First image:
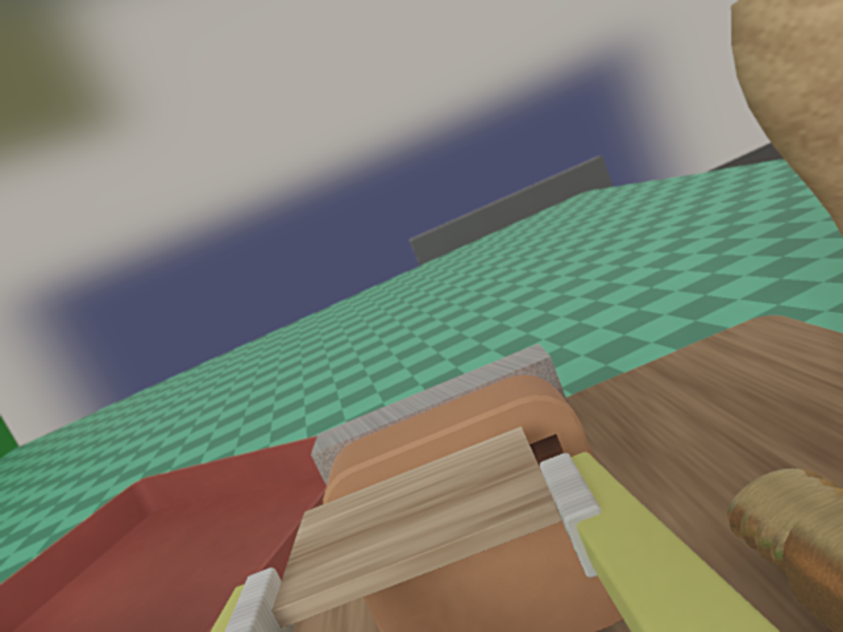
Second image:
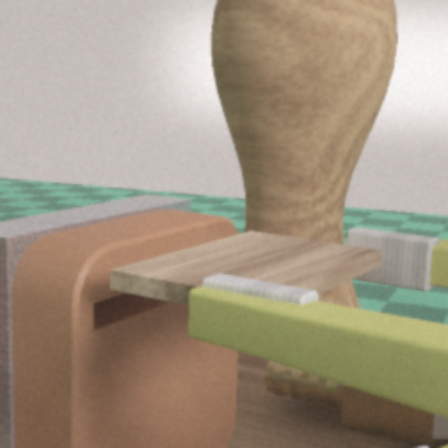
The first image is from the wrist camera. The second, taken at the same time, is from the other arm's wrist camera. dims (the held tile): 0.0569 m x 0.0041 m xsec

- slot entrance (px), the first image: (455, 486)
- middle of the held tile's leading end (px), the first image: (414, 476)
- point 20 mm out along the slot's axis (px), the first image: (462, 527)
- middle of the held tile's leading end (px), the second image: (187, 256)
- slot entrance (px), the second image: (169, 290)
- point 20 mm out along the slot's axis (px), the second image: (239, 303)
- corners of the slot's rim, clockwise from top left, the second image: (93, 303), (231, 258), (230, 280), (93, 330)
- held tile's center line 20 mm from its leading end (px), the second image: (262, 269)
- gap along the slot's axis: 9.7 mm
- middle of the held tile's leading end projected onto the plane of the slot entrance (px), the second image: (153, 251)
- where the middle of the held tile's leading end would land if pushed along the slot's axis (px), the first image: (413, 459)
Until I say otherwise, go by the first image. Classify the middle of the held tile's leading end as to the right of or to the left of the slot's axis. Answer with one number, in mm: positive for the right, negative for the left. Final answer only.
-9.9
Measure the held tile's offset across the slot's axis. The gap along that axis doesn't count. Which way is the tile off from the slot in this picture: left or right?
left
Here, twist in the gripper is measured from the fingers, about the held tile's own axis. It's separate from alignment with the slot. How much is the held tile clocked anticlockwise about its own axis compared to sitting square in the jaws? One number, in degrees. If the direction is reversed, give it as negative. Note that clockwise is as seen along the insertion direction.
0
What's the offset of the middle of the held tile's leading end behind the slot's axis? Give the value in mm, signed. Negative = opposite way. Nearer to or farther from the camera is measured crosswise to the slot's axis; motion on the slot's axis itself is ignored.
-8.8
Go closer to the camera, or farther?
Farther.
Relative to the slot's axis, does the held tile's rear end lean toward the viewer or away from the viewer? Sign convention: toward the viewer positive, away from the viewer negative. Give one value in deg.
0
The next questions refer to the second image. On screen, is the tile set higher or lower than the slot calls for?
higher
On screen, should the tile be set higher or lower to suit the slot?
lower
